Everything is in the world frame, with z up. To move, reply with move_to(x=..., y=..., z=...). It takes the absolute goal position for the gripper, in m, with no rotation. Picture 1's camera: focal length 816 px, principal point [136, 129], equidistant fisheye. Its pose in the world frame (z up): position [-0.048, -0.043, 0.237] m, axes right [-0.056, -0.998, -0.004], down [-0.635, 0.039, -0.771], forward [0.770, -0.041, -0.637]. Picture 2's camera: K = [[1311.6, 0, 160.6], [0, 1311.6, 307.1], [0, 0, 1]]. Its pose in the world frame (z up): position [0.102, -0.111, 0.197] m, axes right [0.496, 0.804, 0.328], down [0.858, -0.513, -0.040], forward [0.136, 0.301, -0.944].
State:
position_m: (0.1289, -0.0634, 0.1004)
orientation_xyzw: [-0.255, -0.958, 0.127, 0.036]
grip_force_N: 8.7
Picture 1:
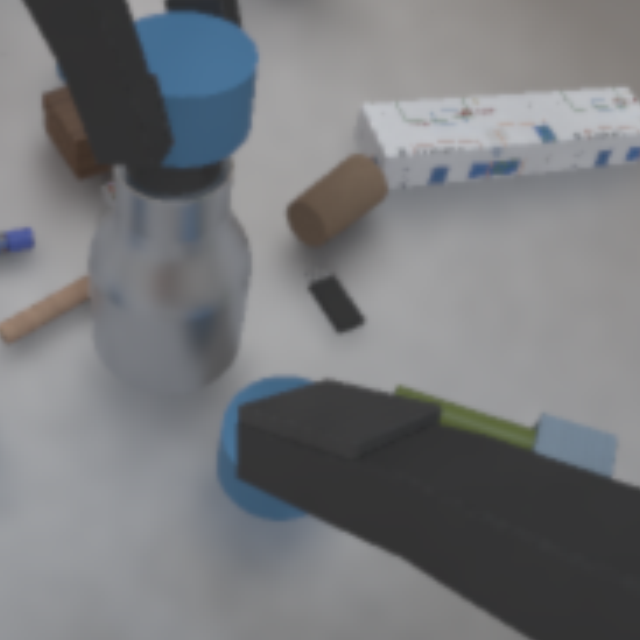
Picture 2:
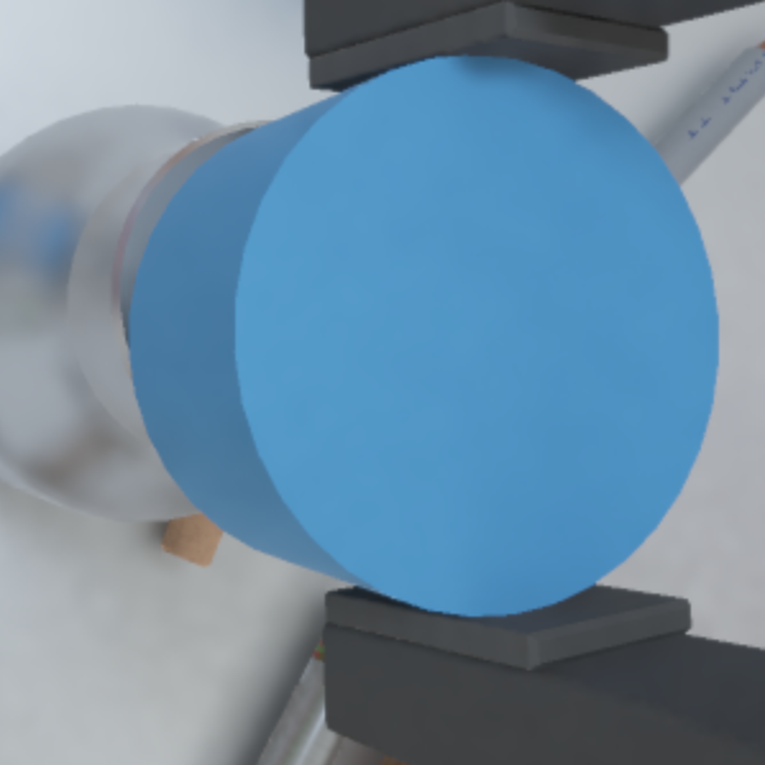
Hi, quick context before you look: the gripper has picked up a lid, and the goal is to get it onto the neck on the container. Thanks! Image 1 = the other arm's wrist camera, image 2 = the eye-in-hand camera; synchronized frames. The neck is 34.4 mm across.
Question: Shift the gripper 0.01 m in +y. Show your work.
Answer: Now at (0.1289, -0.0634, 0.1004)
Move by (0.0000, 0.0100, 0.0000)
x: 0.1289 + 0.0000 = 0.1289
y: -0.0634 + 0.0100 = -0.0534
z: 0.1004 + 0.0000 = 0.1004
Answer: move_to(x=0.1289, y=-0.0534, z=0.1004)

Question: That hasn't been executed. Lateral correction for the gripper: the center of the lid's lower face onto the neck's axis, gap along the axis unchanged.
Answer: move_to(x=0.1251, y=-0.0615, z=0.1004)

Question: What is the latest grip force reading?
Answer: 8.7 N
